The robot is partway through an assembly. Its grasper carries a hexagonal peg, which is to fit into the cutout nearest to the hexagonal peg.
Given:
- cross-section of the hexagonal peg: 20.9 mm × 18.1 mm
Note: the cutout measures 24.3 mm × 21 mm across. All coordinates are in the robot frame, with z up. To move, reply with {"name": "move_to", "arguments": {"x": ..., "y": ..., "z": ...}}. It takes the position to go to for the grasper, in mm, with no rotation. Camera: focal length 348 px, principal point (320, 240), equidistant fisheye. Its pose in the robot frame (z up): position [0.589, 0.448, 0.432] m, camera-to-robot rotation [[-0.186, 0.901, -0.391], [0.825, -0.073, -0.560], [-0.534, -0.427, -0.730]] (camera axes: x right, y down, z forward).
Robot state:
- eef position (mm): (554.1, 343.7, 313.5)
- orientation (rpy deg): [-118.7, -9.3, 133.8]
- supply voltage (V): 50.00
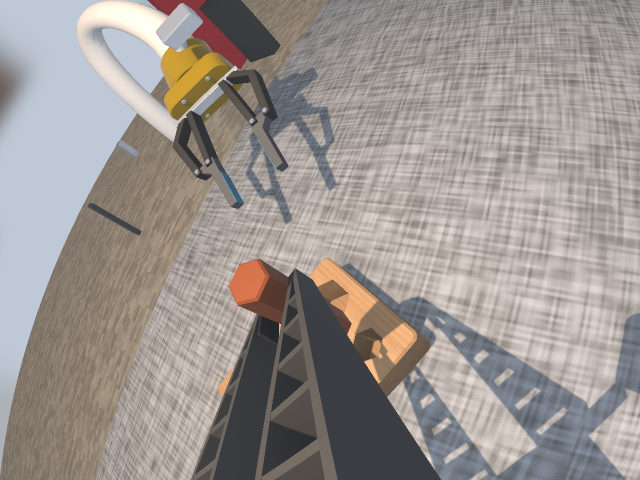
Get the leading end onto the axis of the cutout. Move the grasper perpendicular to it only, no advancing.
{"name": "move_to", "arguments": {"x": 557.3, "y": 345.6, "z": 313.5}}
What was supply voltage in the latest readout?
50.00 V
